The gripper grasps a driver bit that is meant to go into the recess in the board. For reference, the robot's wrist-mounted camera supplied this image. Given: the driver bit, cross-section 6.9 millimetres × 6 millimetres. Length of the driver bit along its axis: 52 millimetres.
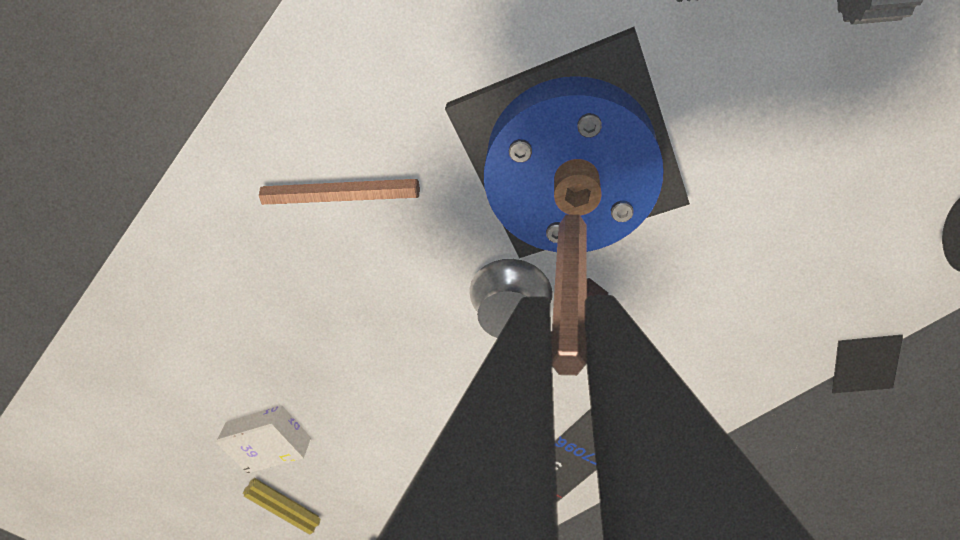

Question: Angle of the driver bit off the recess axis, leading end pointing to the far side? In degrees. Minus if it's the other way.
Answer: +2
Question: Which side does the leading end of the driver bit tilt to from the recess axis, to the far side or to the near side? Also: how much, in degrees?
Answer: 2° to the far side
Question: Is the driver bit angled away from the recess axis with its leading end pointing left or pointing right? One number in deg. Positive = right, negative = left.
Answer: +2
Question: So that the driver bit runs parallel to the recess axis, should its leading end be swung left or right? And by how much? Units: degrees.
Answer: 2° left
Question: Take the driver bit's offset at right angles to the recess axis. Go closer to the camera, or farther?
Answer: Farther.
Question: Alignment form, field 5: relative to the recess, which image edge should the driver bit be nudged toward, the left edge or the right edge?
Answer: Right edge
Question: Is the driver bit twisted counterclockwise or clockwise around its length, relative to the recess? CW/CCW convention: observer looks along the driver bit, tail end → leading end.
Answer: Clockwise
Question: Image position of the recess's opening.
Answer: (577,195)
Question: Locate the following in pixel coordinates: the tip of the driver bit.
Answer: (572,224)
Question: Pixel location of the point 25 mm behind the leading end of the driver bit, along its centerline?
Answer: (570,281)
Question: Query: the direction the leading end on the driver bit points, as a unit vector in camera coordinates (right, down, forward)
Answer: [0.13, -0.57, 0.81]
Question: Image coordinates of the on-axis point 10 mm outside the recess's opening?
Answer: (579,214)
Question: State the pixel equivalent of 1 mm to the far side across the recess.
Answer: 3.2
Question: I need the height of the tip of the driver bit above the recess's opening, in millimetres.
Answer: 16.4
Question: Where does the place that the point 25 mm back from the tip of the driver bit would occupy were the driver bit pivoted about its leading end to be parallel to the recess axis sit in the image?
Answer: (575,284)
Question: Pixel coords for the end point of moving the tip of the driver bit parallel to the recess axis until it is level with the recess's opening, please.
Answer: (570,191)
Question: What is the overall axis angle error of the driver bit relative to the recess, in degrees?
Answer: 3
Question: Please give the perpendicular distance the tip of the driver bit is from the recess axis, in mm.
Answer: 2.3
